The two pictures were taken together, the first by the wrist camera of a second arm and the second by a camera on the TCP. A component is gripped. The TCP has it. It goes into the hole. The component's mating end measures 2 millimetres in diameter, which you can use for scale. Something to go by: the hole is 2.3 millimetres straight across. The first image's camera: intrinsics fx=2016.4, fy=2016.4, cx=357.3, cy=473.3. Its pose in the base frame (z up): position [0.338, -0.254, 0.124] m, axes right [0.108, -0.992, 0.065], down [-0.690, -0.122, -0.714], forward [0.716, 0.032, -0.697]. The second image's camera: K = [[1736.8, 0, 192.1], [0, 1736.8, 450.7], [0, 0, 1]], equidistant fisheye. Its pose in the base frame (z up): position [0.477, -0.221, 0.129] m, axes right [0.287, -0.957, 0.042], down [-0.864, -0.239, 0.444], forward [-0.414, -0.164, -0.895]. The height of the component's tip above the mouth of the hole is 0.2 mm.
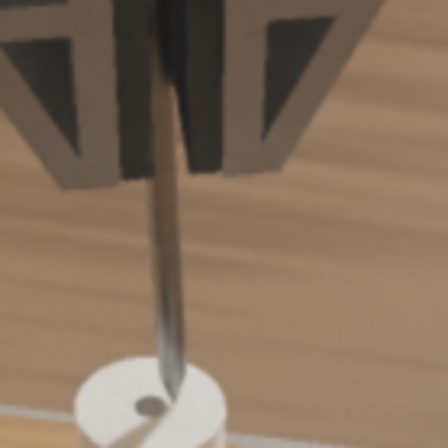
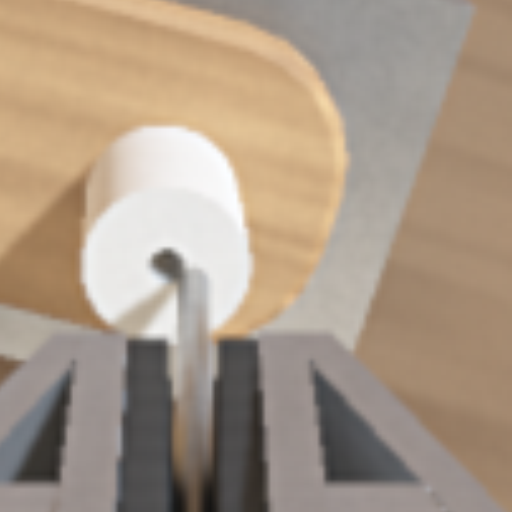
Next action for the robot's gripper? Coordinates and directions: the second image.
Swing the component's tail end 3 degrees right, pivoting on its tip. Move the component 2 mm left. Then push it straight in.

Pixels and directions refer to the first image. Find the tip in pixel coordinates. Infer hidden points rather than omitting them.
(174, 402)

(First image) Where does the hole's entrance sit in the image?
(150, 406)

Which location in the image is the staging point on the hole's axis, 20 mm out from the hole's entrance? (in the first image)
(148, 174)

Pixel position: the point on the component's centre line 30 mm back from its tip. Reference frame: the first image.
(153, 40)

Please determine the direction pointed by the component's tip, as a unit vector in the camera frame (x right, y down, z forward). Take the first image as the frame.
[-0.02, 0.70, 0.72]

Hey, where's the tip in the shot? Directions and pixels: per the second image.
(194, 266)

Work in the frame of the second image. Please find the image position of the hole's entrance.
(166, 266)

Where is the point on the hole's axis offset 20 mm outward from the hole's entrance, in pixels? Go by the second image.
(177, 400)

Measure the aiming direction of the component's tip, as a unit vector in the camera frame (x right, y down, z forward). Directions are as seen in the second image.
[0.00, -0.46, 0.89]

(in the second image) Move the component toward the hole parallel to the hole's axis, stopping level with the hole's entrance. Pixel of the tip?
(194, 265)

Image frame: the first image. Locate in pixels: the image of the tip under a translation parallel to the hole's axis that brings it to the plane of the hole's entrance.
(174, 404)
